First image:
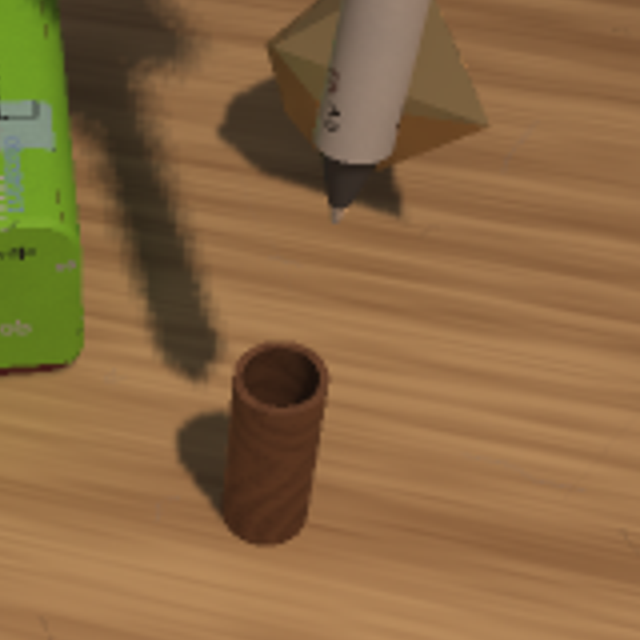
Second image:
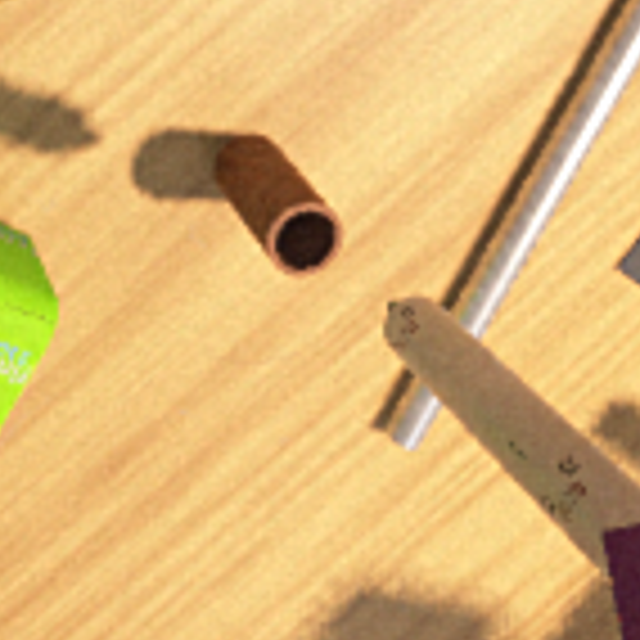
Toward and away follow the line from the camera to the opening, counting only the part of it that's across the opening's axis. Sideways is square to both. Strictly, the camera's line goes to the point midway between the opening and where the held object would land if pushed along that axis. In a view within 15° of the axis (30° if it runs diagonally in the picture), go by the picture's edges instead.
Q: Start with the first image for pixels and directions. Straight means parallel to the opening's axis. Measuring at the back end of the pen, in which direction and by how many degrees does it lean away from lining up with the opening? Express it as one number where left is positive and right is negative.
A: -4°

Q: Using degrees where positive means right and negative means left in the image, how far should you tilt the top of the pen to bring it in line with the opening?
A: -4°

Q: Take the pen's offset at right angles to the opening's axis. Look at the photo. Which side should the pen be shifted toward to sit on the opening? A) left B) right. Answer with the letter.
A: A

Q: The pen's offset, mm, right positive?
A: 4 mm

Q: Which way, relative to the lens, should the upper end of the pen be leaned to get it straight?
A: Toward the lens

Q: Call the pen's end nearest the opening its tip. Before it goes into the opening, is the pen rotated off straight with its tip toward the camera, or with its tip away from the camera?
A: It's rotated with its tip toward the camera.
